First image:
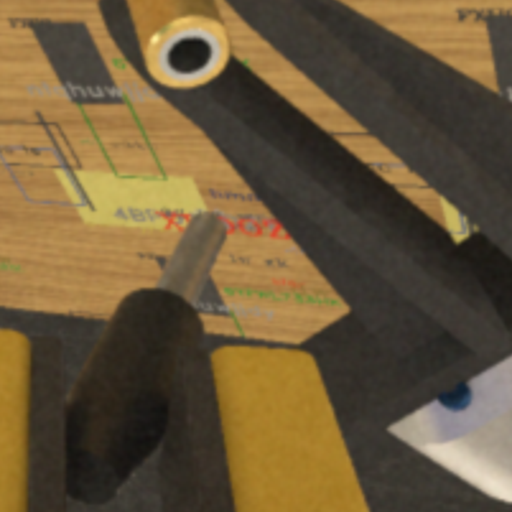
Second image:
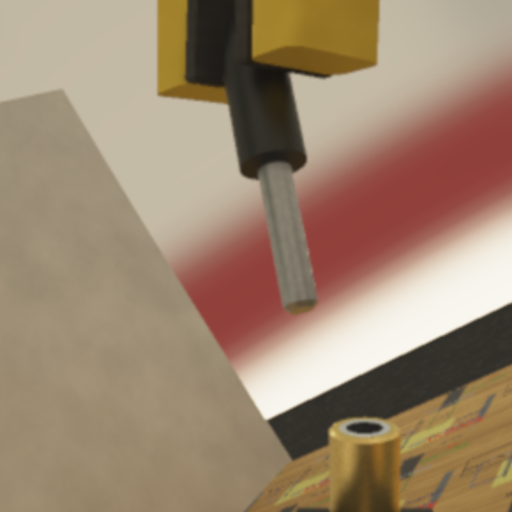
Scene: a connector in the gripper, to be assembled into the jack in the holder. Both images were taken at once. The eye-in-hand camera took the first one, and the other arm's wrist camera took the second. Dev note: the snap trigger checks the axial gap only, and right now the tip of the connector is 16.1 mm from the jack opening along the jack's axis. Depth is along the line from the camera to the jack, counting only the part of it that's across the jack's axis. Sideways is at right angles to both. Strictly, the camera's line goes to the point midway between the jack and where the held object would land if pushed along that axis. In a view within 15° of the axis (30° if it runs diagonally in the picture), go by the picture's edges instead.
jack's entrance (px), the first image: (189, 55)
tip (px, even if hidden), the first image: (208, 227)
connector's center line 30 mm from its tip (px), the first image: (118, 408)
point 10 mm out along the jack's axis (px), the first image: (209, 112)
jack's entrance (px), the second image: (364, 428)
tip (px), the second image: (301, 310)
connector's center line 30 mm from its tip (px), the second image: (257, 79)
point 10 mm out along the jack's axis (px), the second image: (364, 349)
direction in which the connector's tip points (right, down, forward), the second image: [0.20, 0.97, -0.12]
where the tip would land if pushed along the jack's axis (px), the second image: (304, 446)
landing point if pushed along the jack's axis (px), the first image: (177, 129)
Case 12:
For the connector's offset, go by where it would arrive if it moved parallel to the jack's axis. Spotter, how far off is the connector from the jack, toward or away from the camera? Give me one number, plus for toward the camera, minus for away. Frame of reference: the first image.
-9 mm
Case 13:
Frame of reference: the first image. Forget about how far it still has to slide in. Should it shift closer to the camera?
Yes
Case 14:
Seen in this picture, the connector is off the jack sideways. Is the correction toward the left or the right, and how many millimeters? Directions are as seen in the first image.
Toward the right, 4 mm
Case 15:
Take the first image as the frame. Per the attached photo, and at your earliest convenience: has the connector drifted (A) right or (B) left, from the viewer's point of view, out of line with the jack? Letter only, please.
B
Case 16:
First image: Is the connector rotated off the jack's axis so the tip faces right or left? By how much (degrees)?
right, 21°
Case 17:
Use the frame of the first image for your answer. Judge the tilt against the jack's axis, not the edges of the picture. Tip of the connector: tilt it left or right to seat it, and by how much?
Left by 21°
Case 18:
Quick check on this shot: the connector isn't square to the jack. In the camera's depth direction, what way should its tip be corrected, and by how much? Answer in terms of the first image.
Toward the camera, 19°
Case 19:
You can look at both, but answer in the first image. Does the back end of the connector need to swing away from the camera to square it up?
Yes
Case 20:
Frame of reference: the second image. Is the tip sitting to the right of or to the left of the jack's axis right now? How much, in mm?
left, 7 mm
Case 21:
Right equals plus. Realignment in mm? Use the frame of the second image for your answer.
7 mm
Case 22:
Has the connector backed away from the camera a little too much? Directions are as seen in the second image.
No
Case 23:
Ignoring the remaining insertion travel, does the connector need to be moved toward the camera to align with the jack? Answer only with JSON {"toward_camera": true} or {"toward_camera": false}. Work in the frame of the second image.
{"toward_camera": false}
